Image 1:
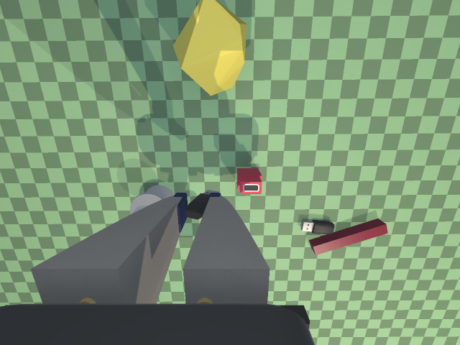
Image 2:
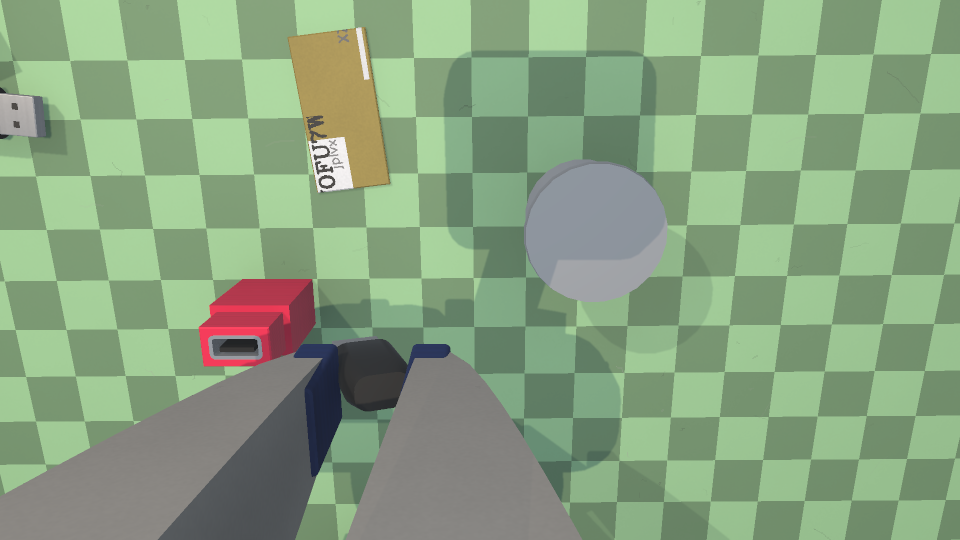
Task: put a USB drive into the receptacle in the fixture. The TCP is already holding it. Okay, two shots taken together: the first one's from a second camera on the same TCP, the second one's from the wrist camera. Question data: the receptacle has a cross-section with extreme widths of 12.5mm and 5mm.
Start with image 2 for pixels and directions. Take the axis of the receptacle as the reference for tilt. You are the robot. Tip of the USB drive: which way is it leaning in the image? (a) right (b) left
b
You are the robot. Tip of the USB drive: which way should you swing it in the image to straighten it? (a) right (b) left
a
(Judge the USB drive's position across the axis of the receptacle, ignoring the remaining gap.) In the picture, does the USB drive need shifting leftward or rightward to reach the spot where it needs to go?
It needs shifting leftward.
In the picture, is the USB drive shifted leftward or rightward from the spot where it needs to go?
It's shifted rightward.
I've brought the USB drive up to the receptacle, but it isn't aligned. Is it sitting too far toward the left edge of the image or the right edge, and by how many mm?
The right edge, 34.0 mm
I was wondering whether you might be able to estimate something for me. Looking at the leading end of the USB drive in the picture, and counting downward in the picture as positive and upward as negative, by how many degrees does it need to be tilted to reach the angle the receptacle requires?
-5°
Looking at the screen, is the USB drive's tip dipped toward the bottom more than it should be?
Yes
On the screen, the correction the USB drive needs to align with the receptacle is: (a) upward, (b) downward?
(b) downward
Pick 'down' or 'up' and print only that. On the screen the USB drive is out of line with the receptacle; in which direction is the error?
up
